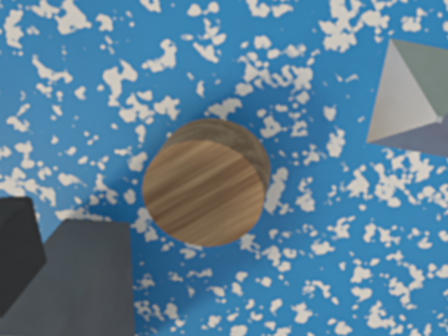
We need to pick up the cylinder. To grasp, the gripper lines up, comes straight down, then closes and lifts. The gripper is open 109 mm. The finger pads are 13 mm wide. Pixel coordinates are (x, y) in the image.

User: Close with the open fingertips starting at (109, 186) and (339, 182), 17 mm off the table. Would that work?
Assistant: Yes.
